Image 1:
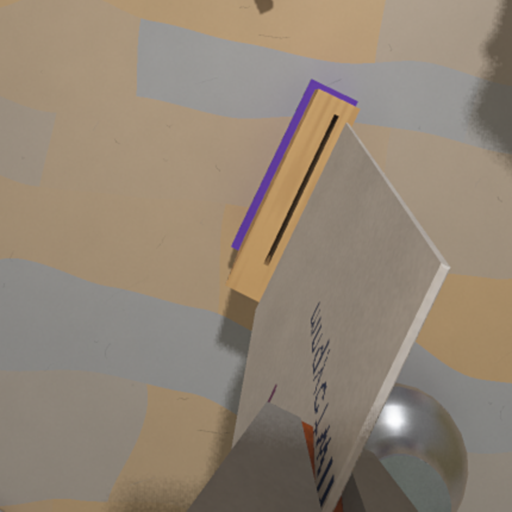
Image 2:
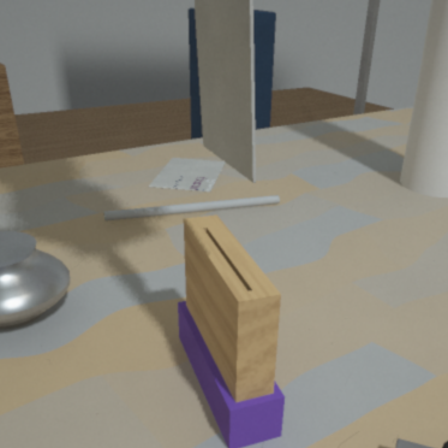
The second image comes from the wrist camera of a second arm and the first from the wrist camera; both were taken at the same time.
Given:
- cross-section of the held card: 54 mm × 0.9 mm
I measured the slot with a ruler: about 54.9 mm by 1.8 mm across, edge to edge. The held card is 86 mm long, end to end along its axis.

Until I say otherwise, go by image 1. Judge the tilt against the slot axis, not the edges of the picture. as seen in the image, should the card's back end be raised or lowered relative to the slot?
it should be raised.
